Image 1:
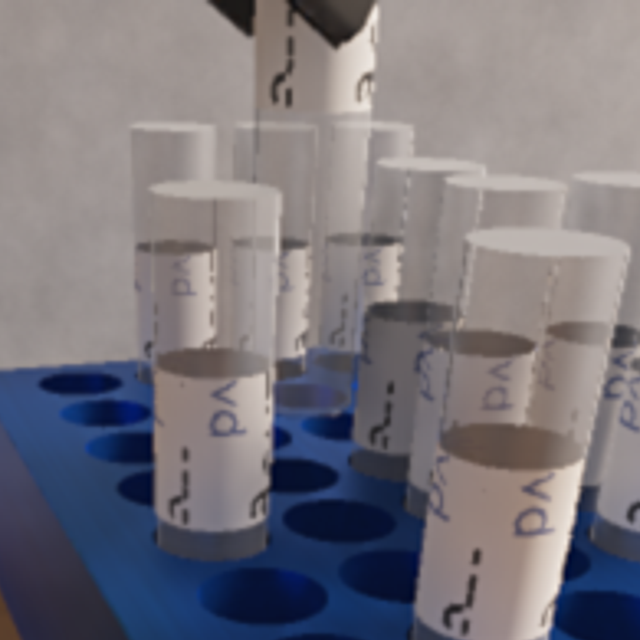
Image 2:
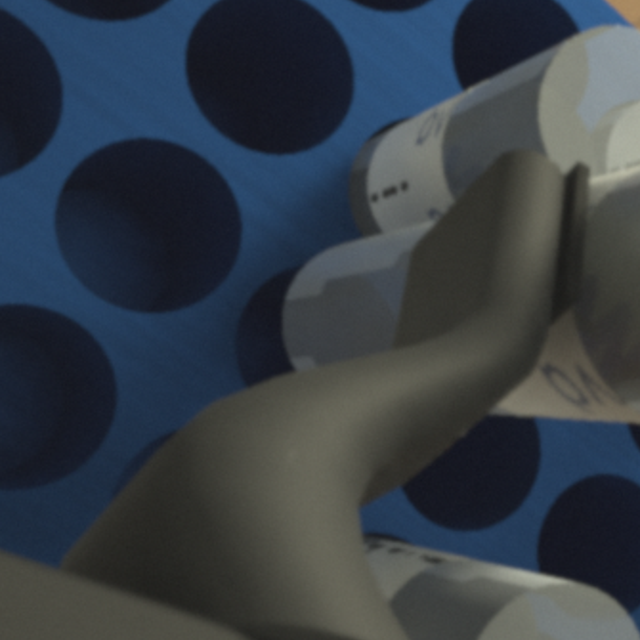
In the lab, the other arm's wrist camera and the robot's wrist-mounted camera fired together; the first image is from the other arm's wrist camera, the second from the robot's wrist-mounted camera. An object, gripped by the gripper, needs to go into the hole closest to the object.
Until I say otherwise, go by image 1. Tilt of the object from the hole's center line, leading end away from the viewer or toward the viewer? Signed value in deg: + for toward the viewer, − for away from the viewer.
-1

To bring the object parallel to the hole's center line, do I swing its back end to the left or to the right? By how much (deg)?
right, 1 deg

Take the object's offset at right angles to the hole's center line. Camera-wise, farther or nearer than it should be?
Farther

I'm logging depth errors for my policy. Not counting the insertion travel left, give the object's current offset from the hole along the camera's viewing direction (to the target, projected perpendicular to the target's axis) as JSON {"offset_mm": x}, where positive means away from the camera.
{"offset_mm": 1}
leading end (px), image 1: (300, 404)
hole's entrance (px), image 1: (287, 474)
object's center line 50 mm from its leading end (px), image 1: (311, 133)
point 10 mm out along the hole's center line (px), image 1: (290, 429)
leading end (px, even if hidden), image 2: (362, 324)
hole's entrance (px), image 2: (320, 345)
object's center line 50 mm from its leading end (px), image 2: (524, 308)
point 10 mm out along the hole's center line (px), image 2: (343, 342)
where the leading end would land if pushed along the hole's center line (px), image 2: (327, 330)
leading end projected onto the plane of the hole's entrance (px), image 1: (296, 473)
